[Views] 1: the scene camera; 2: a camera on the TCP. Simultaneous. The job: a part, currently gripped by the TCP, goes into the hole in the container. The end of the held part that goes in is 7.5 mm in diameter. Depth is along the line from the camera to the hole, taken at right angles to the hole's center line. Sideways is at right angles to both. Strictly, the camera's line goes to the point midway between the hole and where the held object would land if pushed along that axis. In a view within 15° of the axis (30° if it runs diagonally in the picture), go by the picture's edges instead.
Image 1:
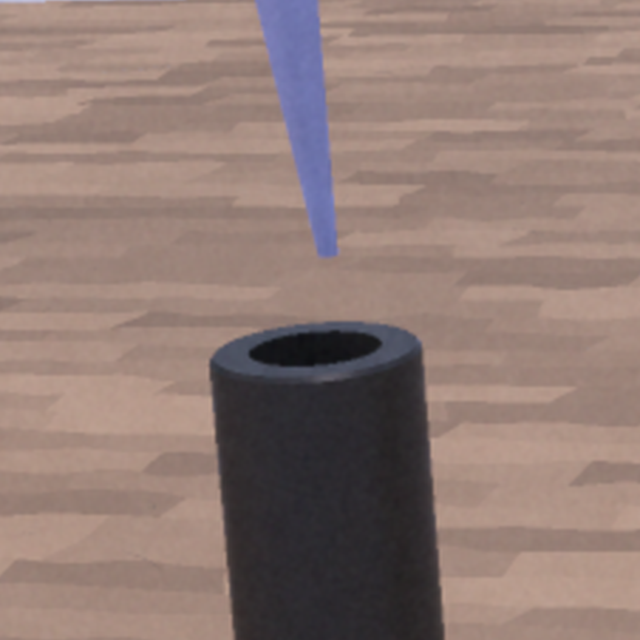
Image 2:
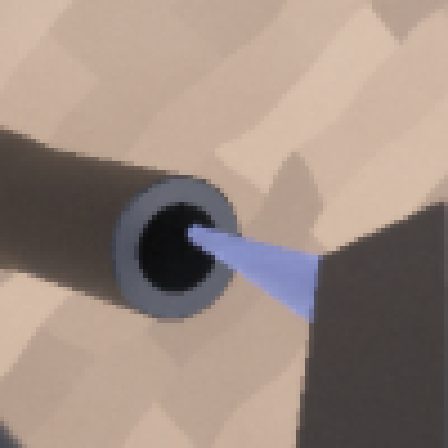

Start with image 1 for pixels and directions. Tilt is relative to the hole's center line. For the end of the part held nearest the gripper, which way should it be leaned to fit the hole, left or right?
right

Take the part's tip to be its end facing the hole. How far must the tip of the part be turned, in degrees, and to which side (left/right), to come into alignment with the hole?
4.4 degrees, left

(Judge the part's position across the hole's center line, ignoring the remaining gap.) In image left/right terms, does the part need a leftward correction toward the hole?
Yes

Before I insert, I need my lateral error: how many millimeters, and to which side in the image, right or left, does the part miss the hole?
1.6 mm, right

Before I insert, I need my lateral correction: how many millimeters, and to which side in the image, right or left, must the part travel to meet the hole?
1.6 mm, left

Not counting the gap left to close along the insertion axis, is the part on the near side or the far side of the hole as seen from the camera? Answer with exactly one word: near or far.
far

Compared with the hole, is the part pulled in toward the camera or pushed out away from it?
Pushed out
